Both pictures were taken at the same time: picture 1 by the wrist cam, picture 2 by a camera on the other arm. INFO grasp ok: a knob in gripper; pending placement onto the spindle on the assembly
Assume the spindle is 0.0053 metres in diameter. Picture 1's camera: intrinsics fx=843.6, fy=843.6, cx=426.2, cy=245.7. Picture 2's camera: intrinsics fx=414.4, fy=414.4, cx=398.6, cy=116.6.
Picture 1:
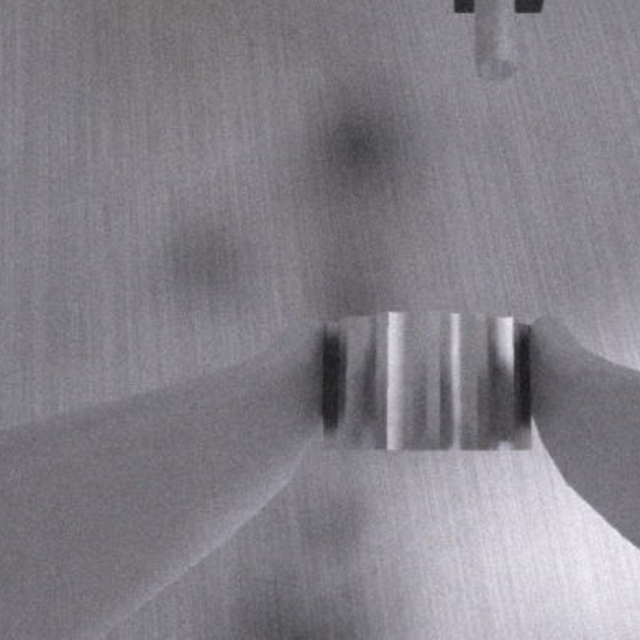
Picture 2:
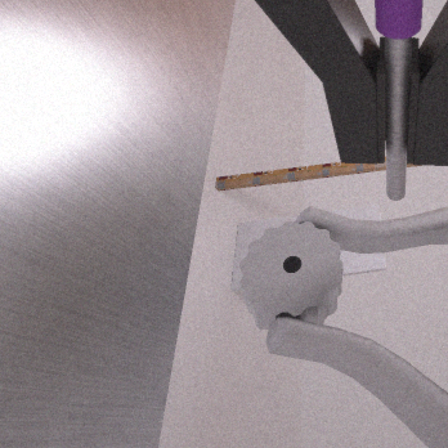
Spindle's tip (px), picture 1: (496, 70)
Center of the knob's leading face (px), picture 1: (426, 327)
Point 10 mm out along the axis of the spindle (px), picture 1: (498, 141)
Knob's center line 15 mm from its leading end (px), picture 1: (426, 427)
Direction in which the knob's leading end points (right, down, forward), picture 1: [0.00, -0.97, 0.23]
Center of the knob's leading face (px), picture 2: (292, 264)
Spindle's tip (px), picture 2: (395, 192)
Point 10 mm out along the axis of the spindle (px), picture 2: (395, 213)
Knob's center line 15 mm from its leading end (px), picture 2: (294, 286)
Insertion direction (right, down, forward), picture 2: [0.01, -0.73, -0.69]
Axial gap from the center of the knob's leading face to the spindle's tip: 25.7 mm
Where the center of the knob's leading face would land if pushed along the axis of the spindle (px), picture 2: (276, 217)
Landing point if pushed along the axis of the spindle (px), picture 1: (426, 173)

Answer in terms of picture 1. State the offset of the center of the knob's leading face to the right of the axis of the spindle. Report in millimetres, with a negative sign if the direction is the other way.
-10.2

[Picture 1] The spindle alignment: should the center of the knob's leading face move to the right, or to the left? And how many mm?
Right, 10.2 mm

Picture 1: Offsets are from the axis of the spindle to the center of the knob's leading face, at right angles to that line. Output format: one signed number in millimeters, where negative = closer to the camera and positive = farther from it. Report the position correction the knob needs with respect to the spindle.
-31.1

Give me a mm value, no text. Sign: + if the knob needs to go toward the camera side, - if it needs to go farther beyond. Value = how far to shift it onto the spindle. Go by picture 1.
31.1

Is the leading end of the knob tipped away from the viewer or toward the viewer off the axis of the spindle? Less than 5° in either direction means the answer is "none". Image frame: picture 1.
Toward

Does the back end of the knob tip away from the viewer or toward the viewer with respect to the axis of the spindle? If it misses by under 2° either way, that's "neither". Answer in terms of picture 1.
Away

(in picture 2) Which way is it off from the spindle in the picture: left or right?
Left

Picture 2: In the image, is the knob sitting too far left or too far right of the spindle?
Left
